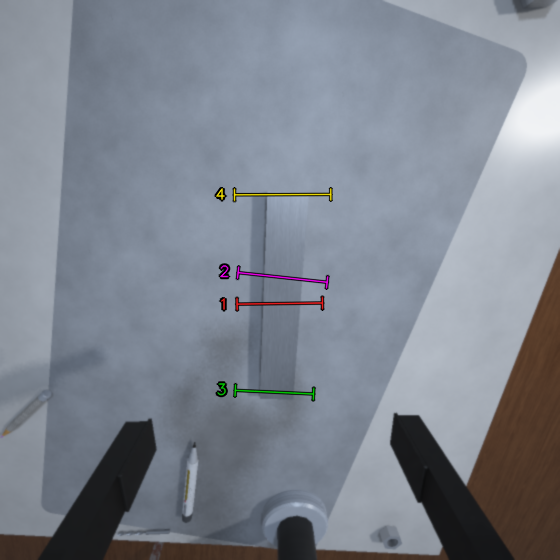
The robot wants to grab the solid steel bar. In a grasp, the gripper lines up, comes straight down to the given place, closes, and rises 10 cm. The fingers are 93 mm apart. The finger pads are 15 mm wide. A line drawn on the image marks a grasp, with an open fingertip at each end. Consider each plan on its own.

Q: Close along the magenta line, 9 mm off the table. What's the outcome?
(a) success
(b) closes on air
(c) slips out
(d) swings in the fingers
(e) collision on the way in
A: d

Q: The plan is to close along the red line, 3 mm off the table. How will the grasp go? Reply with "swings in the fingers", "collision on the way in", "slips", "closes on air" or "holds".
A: holds
